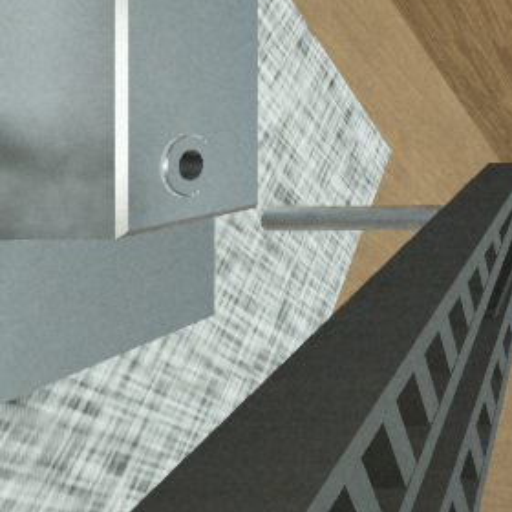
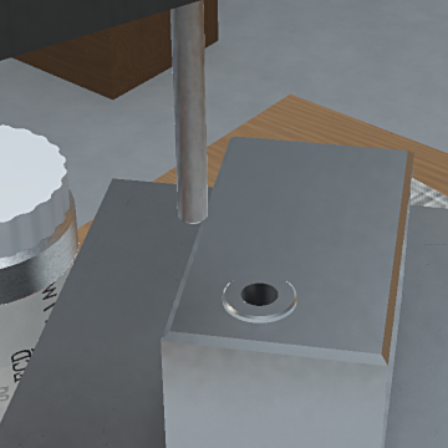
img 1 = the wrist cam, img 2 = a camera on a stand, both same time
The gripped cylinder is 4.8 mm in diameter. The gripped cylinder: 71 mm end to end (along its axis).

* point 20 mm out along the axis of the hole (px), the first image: (288, 164)
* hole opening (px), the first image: (191, 165)
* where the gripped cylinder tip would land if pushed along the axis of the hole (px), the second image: (196, 323)
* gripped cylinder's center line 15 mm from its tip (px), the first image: (343, 218)
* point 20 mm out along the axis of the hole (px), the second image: (260, 197)

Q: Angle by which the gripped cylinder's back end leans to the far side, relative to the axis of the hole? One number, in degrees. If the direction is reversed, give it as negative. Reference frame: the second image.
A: 0
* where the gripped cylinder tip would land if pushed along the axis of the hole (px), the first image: (153, 219)
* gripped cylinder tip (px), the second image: (193, 218)

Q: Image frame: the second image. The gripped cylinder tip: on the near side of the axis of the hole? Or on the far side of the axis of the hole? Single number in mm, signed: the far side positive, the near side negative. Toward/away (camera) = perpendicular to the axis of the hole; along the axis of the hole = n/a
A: -7.7

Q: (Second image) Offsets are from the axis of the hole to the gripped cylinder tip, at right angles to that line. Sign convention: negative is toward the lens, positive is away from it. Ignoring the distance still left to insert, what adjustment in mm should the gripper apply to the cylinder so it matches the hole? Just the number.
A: 7.7
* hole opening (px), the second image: (259, 294)
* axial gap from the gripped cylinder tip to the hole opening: 21.4 mm
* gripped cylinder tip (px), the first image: (265, 218)
